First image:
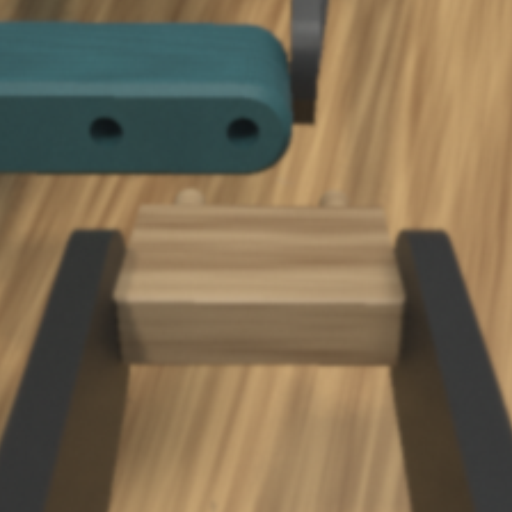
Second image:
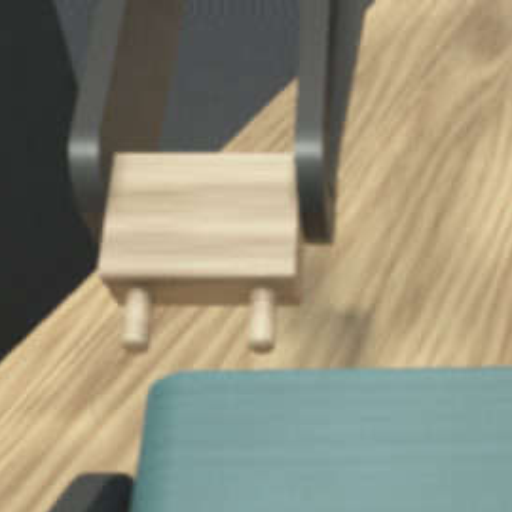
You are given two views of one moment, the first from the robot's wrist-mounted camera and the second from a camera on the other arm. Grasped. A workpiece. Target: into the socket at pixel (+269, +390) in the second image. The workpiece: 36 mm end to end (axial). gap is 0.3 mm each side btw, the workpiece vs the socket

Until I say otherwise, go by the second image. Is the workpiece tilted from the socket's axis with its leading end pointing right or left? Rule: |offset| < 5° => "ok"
ok
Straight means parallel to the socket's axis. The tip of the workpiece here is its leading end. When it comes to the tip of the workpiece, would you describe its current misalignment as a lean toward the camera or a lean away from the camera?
Away
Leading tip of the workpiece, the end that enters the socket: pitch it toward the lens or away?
Toward the lens
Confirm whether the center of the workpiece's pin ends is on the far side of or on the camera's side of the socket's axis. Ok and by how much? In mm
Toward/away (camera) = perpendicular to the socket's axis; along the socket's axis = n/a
far side, 8.8 mm
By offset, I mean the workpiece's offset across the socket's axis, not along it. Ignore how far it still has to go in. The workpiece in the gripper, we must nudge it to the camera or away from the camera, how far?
To the camera, 8.8 mm.
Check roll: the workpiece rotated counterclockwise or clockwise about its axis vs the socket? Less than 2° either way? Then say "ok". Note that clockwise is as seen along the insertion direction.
ok
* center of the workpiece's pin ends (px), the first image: (262, 201)
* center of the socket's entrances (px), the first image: (174, 132)
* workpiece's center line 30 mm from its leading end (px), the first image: (260, 306)
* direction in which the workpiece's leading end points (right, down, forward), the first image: [-0.01, -0.51, 0.86]
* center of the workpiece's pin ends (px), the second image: (198, 349)
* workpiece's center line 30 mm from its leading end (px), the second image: (211, 198)
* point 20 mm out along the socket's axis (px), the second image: (276, 285)
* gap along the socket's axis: 11.5 mm
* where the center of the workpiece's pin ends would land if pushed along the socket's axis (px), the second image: (190, 410)
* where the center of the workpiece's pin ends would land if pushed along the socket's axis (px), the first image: (262, 165)
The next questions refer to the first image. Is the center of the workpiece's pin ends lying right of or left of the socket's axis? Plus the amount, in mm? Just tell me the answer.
right, 13.7 mm
